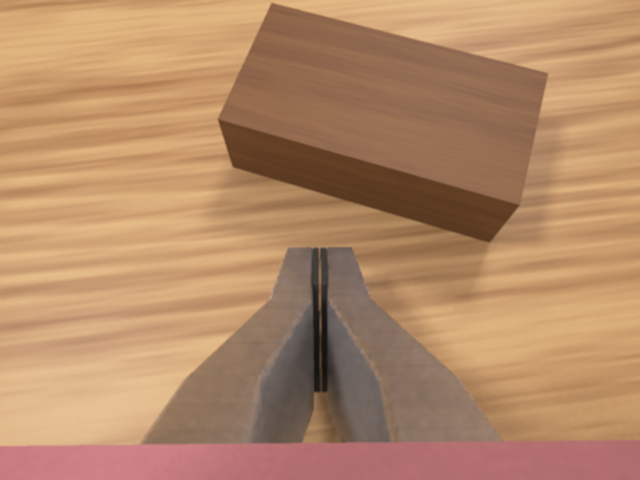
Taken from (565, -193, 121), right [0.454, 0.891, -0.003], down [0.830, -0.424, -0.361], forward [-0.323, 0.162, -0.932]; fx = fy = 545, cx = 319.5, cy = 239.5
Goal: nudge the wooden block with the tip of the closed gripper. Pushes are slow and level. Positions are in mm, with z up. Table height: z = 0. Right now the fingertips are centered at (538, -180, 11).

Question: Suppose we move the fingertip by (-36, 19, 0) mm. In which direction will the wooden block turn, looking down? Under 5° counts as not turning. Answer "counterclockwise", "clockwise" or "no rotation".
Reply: clockwise

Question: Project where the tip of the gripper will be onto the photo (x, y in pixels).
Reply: (323, 131)

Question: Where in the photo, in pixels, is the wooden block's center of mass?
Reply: (380, 123)

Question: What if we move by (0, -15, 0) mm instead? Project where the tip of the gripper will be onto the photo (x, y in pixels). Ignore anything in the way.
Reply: (253, 332)

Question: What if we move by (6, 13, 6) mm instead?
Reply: (392, 288)

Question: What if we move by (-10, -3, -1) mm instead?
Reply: (287, 264)

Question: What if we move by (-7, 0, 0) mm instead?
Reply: (304, 269)
